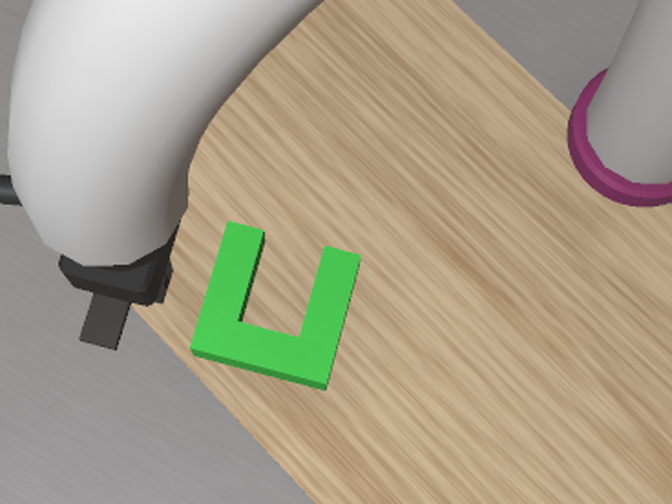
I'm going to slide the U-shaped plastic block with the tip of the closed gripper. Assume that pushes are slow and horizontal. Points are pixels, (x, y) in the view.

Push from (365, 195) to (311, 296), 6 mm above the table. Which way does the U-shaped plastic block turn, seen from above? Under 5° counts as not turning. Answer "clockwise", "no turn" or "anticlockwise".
clockwise
